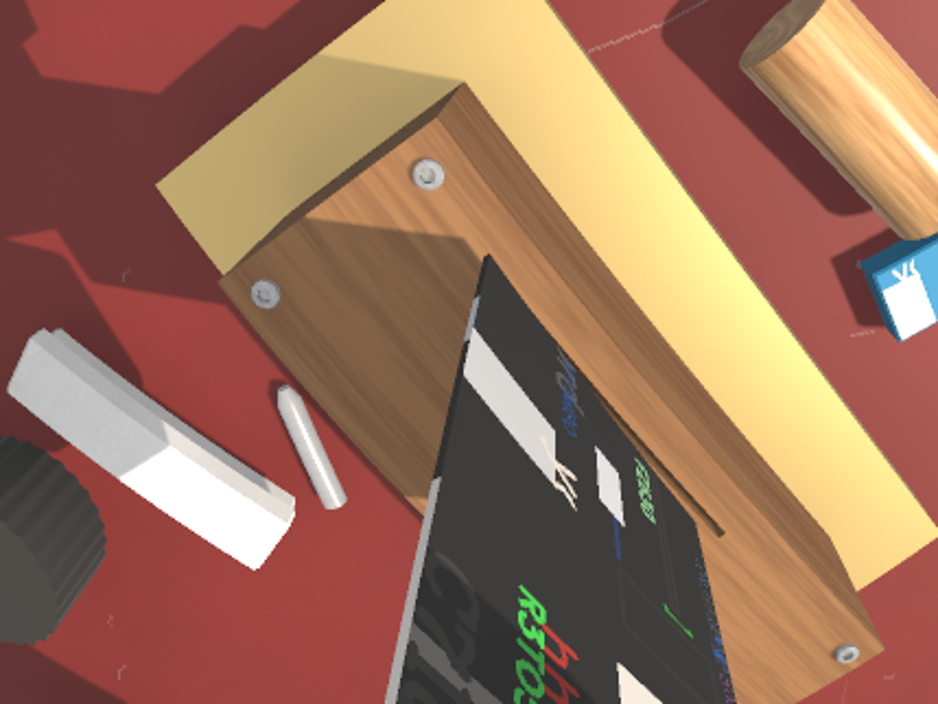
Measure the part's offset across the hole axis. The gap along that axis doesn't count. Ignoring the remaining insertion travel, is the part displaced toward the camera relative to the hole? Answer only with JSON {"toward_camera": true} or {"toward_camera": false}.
{"toward_camera": true}
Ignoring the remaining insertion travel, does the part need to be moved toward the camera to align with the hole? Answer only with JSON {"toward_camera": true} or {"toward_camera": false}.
{"toward_camera": false}
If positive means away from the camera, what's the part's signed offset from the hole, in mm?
-6.3 mm
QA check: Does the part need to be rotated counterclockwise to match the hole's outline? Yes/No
Yes
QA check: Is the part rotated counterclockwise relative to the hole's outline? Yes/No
No
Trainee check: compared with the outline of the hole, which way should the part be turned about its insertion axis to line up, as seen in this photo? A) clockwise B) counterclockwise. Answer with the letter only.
B
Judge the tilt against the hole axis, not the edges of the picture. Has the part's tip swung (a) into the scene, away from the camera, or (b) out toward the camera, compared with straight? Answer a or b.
b
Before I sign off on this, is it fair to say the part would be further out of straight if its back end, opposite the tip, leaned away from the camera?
Yes
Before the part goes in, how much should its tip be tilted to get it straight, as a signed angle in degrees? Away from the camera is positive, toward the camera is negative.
+2.5°
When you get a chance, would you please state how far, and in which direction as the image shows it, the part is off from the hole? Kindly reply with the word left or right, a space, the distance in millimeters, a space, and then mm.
left 3.1 mm
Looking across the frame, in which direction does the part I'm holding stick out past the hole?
To the left.
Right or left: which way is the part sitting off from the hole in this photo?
left
